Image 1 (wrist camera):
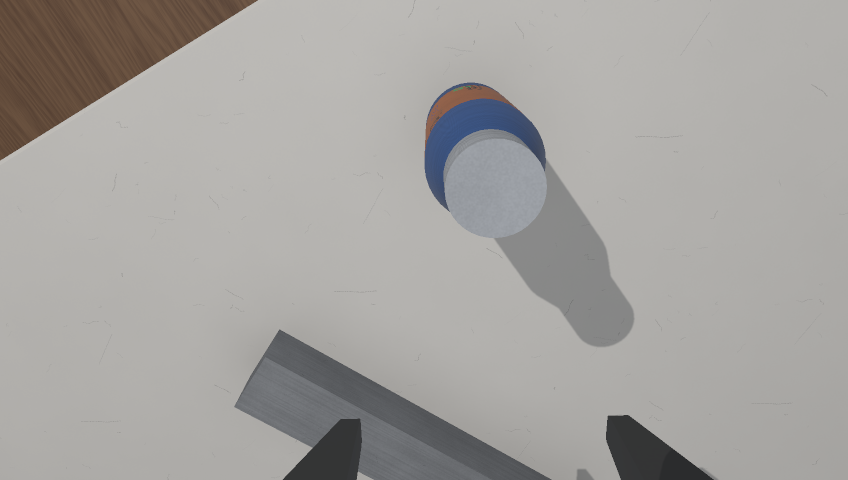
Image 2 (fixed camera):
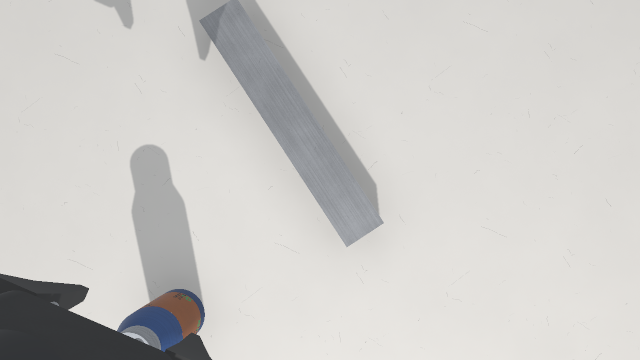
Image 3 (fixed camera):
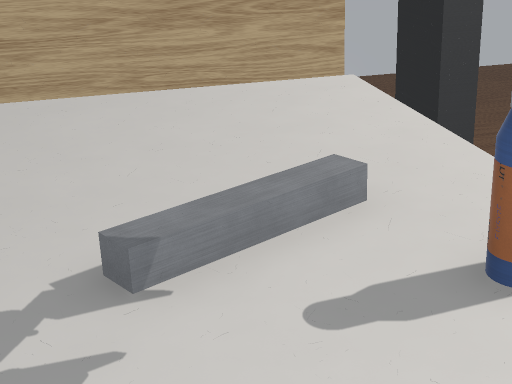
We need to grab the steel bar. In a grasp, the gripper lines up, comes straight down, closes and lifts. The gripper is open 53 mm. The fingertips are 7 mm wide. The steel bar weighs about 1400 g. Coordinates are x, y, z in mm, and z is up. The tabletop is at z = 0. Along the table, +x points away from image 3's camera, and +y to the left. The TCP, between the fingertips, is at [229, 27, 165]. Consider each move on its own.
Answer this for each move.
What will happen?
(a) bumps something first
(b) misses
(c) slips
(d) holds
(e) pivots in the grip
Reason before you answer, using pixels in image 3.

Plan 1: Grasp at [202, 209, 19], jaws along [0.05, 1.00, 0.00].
Open fingertips: [85, 262] and [180, 261]
Their height above the table: 19 mm
Way in: clear.
The fingers overlap it by 9 mm from their tips.
They meet a corner or a slope.
That's too steep for friction to hold.
Answer: c

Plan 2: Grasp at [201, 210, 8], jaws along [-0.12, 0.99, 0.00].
Open fingertips: [83, 286] and [179, 277]
Their height above the table: 8 mm
Way in: clear.
The fingers overlap it by 20 mm from their tips.
They meet a corner or a slope.
That's too steep for friction to hold.
Answer: c

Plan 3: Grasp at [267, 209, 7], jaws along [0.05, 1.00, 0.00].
Open fingertips: [108, 234] and [190, 233]
Their height above the table: 7 mm
Way in: a finger hits the steel bar at [189, 202].
Answer: a

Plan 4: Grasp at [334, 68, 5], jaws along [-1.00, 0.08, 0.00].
Open fingertips: [358, 207] and [355, 180]
Their height above the table: 5 mm
Way in: clear.
The fingers overlap it by 23 mm from their tips.
They meet a corner or a slope.
That's too steep for friction to hold.
Answer: c

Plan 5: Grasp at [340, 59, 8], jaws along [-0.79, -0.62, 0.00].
Open fingertips: [343, 177] and [397, 195]
Their height above the table: 8 mm
Way in: clear.
Between the pads: nothing. They close 4 mm to the side of it.
Answer: b

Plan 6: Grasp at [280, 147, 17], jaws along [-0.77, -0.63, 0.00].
Open fingertips: [222, 197] and [273, 220]
Their height above the table: 17 mm
Way in: clear.
The fingers overlap it by 11 mm from their tips.
Width at the pads: 32 mm
Once gripped, the pads press on it head-on.
Weight: about 1400 g
Center of mass: [247, 214], 1 mm horizontally from the middle of where it's gripped
The pads can hold that.
Answer: d

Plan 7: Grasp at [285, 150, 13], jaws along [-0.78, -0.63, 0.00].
Open fingertips: [218, 200] and [268, 222]
Their height above the table: 13 mm
Way in: clear.
The fingers overlap it by 14 mm from their tips.
Width at the pads: 32 mm
Once gripped, the pads press on it head-on.
Weight: about 1400 g
Center of mass: [247, 214], 2 mm horizontally from the middle of where it's gripped
The pads can hold that.
Answer: d

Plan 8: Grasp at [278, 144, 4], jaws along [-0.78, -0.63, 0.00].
Open fingertips: [227, 216] and [279, 239]
Their height above the table: 4 mm
Way in: clear.
The fingers overlap it by 23 mm from their tips.
Width at the pads: 32 mm
Once gripped, the pads press on it head-on.
Weight: about 1400 g
Center of mass: [247, 214], 2 mm horizontally from the middle of where it's gripped
The pads can hold that.
Answer: d
